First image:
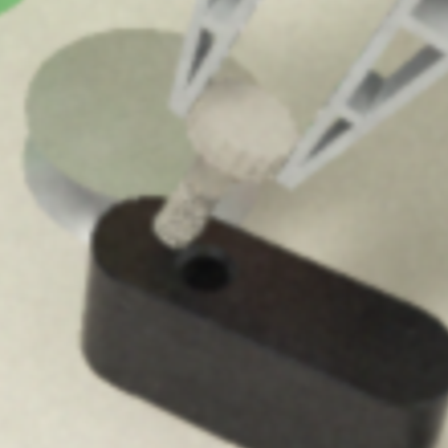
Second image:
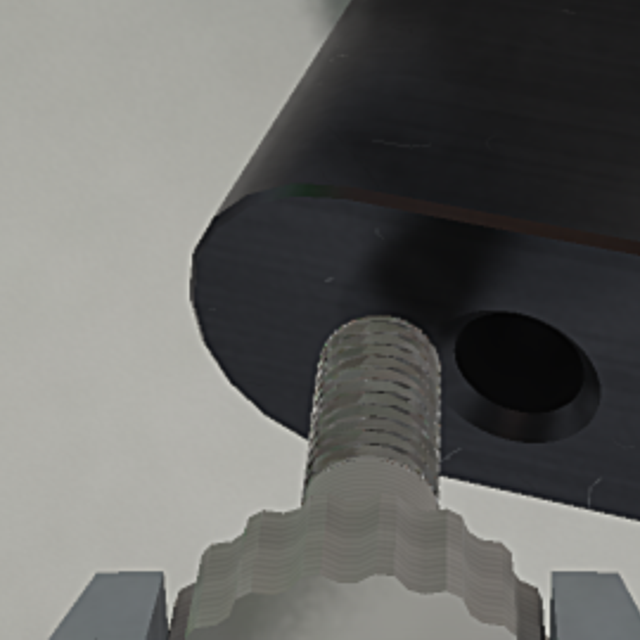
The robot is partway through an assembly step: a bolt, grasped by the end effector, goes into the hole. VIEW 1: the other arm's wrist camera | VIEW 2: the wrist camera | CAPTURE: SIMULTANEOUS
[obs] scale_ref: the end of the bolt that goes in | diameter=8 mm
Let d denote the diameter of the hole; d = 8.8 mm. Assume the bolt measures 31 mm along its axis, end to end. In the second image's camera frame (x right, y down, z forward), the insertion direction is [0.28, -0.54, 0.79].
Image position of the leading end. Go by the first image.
x=173, y=232
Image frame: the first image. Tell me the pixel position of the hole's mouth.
x=206, y=268
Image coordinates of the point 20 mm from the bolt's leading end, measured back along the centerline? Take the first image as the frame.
x=220, y=160
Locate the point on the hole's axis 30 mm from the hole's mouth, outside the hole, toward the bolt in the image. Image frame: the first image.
x=225, y=155
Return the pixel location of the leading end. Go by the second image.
x=379, y=365
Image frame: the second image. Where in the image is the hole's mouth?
x=513, y=378
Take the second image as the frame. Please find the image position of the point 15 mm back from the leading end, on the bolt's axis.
x=369, y=514
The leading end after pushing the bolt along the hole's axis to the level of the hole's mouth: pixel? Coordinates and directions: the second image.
x=395, y=331
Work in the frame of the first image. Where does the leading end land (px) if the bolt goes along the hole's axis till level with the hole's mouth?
x=171, y=243
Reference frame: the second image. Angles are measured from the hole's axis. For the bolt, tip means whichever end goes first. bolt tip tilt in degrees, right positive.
-12
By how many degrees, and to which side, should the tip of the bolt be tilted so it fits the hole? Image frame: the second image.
12° to the right
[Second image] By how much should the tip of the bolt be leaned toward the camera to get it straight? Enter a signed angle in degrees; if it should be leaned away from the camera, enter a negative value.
15°
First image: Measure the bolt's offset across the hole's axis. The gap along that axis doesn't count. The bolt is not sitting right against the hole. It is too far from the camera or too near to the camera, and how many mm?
Too far from the camera, by 4.5 mm.
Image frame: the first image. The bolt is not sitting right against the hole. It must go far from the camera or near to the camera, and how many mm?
Near to the camera, by 4.5 mm.
